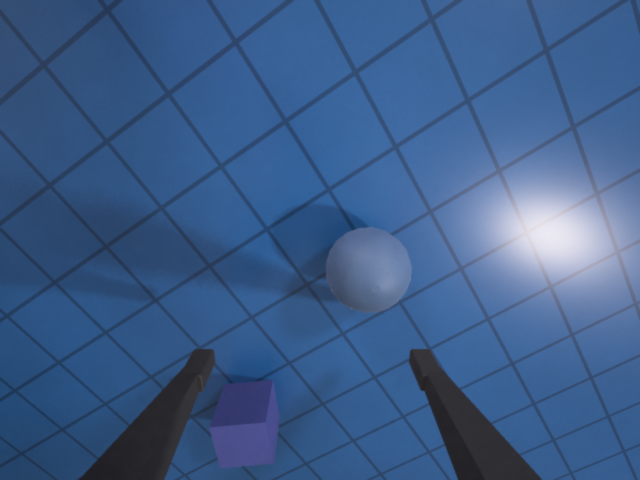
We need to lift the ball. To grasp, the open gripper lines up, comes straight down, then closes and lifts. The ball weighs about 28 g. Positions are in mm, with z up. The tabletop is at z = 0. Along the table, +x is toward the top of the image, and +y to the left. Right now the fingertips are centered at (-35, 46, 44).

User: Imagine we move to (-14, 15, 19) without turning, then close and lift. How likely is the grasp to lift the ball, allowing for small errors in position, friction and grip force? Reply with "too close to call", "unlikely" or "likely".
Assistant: too close to call
